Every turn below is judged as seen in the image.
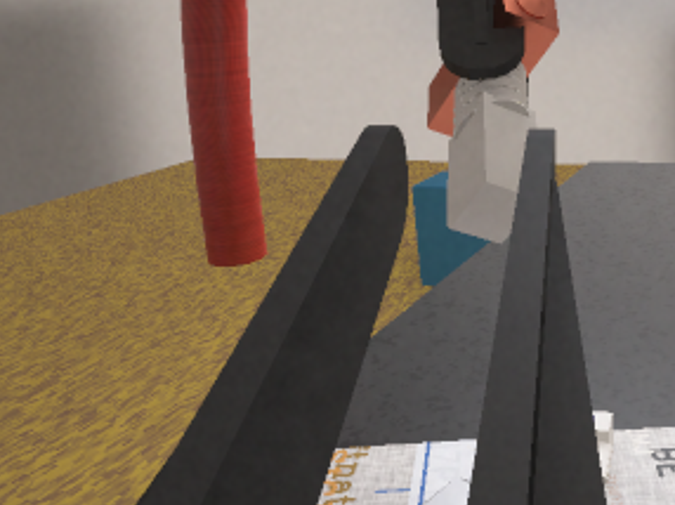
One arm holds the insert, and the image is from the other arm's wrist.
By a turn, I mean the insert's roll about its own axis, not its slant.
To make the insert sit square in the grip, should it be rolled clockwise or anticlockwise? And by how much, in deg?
32° anticlockwise
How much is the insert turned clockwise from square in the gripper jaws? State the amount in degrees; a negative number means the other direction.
32
